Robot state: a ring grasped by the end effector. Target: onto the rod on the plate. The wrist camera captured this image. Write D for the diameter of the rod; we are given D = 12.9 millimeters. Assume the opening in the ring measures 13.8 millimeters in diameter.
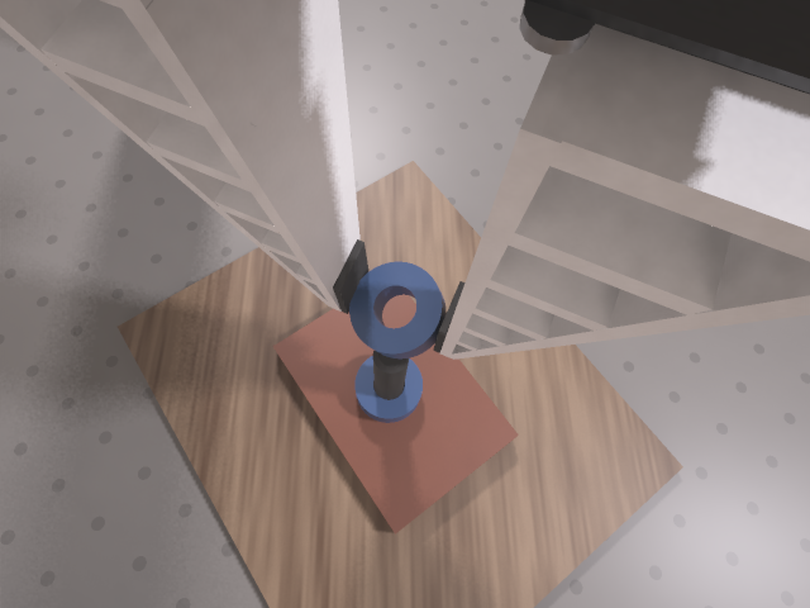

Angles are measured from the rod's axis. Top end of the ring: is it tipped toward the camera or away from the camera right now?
toward
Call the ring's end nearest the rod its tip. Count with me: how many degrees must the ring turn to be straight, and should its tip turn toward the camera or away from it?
10 degrees, toward the camera.
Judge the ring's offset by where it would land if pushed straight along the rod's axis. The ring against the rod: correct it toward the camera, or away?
toward the camera
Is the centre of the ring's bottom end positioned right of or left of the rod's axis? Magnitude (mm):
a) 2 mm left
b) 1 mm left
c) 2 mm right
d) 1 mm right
c
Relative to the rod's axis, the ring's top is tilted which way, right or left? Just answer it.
left
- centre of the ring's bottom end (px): [402, 314]
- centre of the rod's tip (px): [391, 353]
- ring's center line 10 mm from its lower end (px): [395, 307]
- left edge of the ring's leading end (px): [360, 312]
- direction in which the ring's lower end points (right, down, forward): [0.21, 0.25, 0.95]
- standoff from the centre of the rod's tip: 13 mm
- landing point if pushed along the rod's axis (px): [400, 328]
